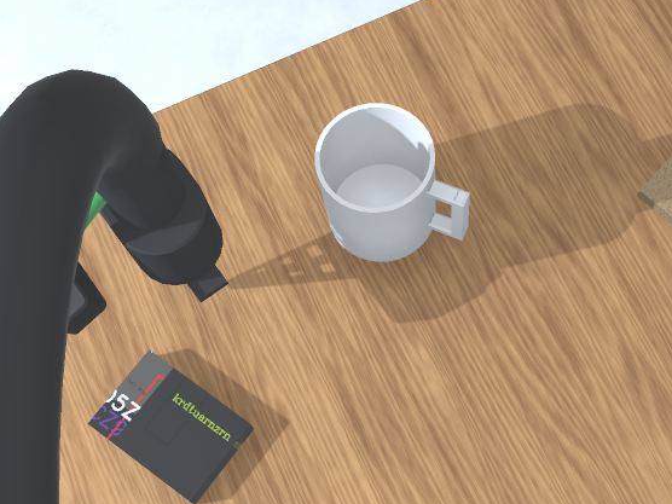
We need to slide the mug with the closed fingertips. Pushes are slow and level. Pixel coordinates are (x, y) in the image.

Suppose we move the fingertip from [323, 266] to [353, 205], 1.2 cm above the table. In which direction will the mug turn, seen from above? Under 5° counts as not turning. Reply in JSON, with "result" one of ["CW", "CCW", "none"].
{"result": "CW"}

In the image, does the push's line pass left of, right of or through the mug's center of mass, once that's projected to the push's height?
Left of it

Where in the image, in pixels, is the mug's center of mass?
[386, 192]

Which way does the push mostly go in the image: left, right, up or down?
up
